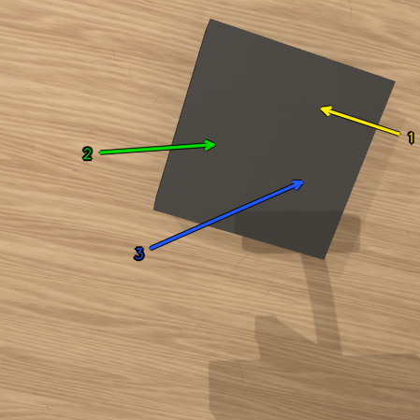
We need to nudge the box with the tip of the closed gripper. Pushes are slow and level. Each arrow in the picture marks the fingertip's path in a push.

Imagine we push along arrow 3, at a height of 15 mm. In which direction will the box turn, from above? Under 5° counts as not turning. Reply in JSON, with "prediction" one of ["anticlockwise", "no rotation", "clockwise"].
{"prediction": "anticlockwise"}
